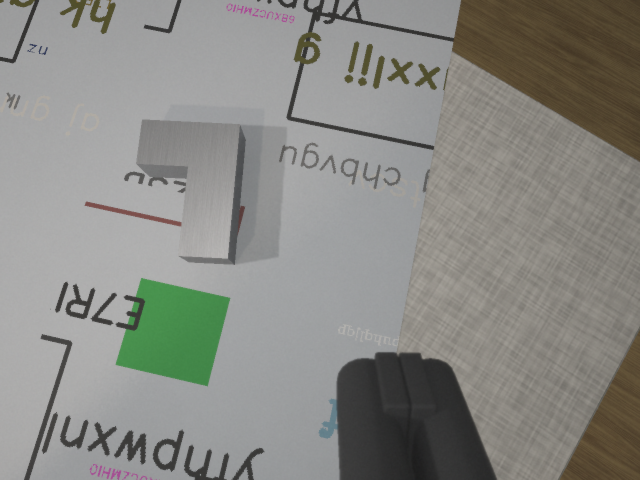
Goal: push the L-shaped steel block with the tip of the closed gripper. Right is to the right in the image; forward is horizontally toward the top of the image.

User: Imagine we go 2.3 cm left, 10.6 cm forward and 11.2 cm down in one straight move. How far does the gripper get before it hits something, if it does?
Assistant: All the way
